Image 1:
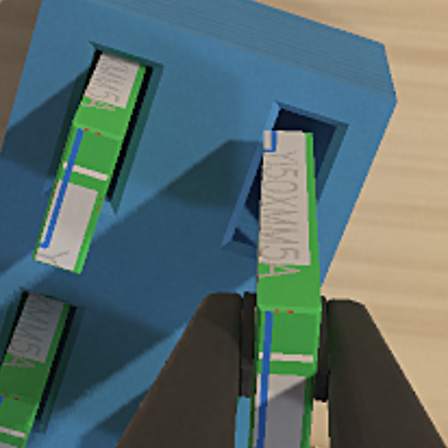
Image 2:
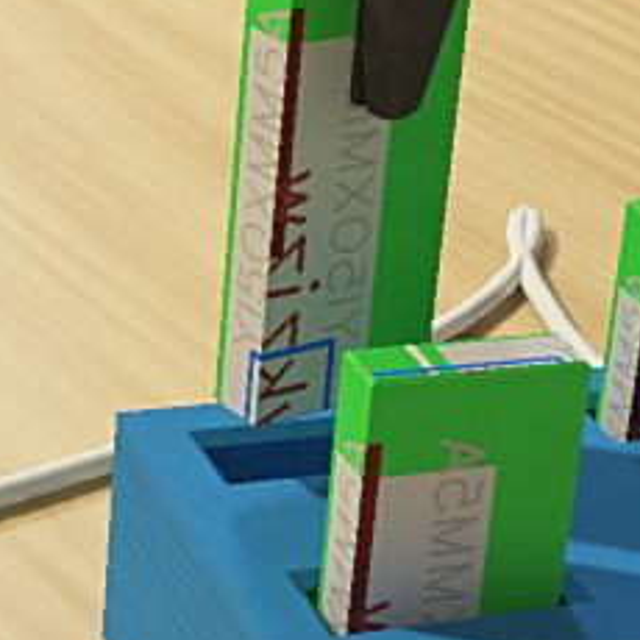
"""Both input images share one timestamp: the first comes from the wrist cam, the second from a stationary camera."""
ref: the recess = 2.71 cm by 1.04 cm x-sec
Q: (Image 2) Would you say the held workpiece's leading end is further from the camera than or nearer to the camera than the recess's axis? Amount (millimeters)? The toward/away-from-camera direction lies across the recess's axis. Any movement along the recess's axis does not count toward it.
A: Nearer, 1 mm
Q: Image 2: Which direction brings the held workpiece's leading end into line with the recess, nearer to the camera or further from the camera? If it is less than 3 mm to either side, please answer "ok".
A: ok
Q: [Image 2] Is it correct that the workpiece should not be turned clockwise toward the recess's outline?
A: No
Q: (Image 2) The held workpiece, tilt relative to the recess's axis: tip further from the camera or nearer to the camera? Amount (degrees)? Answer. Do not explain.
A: 0°
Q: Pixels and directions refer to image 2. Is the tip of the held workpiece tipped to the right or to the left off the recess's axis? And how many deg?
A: 0°
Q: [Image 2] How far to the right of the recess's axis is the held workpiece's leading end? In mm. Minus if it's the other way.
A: -1
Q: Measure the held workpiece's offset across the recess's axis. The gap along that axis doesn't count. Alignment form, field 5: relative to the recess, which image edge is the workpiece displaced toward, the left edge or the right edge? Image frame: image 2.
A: Left edge
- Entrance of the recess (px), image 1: x=282, y=188
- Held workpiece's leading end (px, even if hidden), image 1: x=283, y=196
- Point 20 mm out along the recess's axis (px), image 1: x=282, y=242
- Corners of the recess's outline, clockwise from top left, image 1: x=280, y=111, x=337, y=129, x=285, y=260, x=230, y=244
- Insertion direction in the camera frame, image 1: [0.01, -0.38, 0.92]
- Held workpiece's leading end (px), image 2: x=321, y=394
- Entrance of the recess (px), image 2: x=328, y=445
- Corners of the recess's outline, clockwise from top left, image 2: x=203, y=436, x=417, y=414, x=452, y=454, x=233, y=477
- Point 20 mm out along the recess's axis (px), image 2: x=344, y=289
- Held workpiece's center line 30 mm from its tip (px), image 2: x=345, y=151
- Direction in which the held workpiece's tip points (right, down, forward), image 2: [-0.11, 0.91, 0.39]
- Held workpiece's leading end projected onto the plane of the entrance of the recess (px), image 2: x=316, y=448
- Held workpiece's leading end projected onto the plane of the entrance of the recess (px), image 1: x=283, y=179
